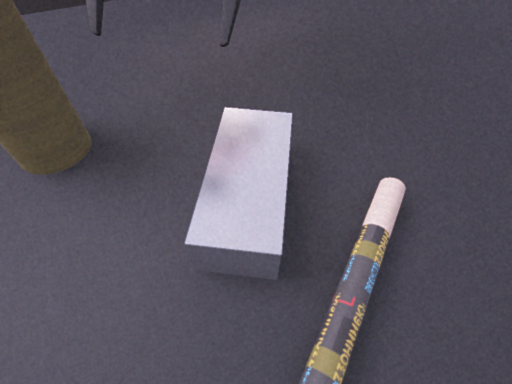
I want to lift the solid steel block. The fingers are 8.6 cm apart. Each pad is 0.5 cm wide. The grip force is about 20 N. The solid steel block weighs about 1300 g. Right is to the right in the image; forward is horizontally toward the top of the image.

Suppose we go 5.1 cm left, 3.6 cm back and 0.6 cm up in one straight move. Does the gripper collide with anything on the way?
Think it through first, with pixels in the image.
Path of the gripper's tip: (158, 40) to (56, 58)
Height above the table: 6.4 cm to 7.0 cm
After 4.0 cm, a finger hits the cylinder at (27, 43).
Answer: Yes.
